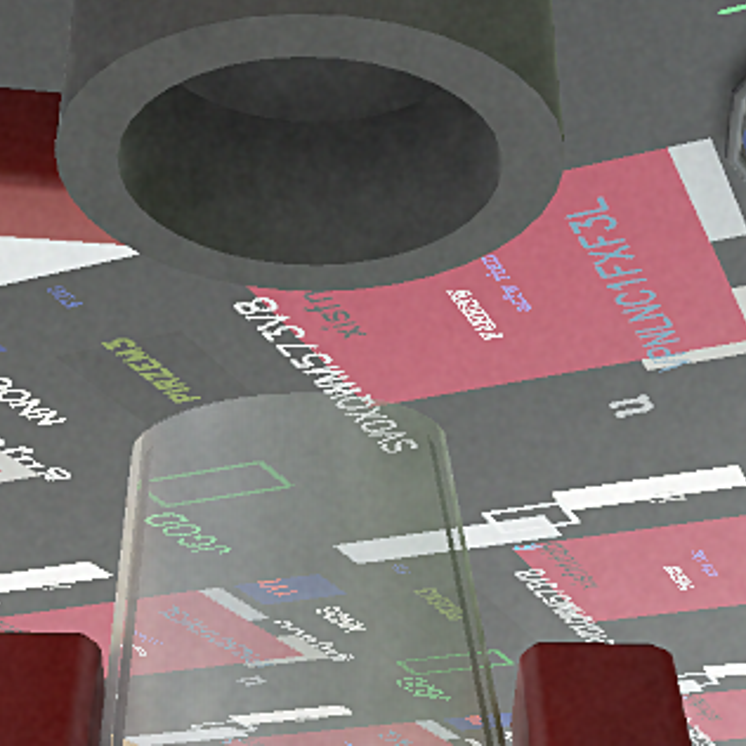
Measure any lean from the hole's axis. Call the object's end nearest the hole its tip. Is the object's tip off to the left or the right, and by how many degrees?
The left, 4°
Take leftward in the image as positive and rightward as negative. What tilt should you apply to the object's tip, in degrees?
-4°
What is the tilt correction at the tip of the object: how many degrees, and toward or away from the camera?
3° away from the camera
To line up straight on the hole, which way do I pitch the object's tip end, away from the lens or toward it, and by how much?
Away from the lens, 3°
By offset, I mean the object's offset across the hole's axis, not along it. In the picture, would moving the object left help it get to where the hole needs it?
No
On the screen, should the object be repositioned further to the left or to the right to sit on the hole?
It should be repositioned further to the right.
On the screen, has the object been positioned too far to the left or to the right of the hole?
It has been positioned too far to the left.
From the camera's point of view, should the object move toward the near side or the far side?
Toward the near side.
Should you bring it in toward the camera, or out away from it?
In toward the camera
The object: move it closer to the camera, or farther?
Closer
